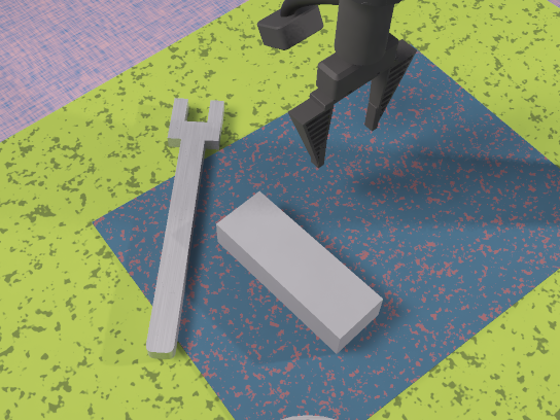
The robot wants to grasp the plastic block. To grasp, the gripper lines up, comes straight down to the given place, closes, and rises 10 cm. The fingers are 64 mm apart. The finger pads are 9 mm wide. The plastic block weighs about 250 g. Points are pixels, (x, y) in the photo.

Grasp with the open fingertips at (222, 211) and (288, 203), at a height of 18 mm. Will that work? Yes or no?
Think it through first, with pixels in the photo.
Way in: clear.
The fingers overlap it by 14 mm from their tips.
They meet a corner or a slope.
That's too steep for friction to hold.
Answer: No
